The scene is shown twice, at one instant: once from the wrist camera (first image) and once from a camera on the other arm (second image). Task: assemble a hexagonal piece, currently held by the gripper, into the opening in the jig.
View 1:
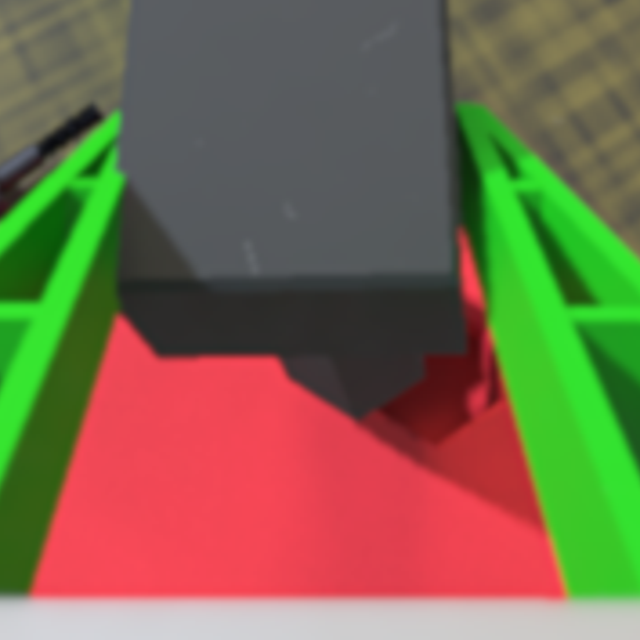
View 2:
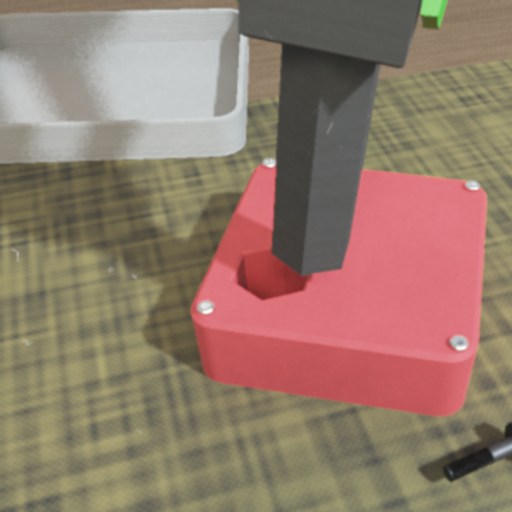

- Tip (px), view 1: [355, 335]
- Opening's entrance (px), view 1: [430, 357]
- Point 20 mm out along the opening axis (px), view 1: [440, 330]
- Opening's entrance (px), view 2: [272, 270]
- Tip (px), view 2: [311, 247]
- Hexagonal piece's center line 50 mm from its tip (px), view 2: [328, 90]
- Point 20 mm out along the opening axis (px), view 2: [268, 218]
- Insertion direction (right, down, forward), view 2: [0.00, 0.67, 0.74]
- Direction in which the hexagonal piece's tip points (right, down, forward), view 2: [-0.10, 0.63, 0.77]
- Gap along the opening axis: 11.9 mm
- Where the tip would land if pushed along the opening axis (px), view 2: [311, 278]
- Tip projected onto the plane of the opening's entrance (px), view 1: [352, 351]
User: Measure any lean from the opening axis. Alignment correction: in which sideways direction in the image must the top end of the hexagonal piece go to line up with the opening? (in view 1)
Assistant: Right
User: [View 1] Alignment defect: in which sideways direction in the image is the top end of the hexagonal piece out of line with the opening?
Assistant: Left
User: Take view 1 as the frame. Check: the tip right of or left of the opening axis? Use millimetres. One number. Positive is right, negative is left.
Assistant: -12.6
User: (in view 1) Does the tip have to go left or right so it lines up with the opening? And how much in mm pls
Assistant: Right, 12.6 mm
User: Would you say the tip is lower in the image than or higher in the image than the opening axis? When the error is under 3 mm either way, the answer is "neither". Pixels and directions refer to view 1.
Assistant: neither
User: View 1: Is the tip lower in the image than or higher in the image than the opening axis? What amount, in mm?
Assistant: Higher, 0.8 mm
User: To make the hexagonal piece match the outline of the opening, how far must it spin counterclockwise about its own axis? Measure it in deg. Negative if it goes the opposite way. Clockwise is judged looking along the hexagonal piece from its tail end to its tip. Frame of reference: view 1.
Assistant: 1
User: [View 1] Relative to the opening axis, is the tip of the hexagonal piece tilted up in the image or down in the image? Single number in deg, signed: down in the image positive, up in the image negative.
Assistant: 1
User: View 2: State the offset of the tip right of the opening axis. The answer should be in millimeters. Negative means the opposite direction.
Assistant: 11.9
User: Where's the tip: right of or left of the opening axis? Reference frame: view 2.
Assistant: Right
